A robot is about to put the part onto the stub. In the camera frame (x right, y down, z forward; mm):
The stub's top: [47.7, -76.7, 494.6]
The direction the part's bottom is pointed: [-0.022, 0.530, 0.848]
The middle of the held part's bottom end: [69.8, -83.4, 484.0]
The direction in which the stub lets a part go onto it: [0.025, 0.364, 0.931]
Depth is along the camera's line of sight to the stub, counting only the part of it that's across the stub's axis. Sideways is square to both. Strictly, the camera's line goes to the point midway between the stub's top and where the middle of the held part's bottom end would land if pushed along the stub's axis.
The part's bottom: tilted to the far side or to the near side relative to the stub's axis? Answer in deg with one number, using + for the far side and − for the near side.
-11
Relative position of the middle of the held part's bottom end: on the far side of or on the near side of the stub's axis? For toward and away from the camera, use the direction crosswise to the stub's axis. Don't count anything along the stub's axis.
far side
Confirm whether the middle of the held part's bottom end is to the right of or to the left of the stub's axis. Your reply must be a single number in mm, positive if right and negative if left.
+21
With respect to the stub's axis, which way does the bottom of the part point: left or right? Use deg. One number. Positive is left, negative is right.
+1
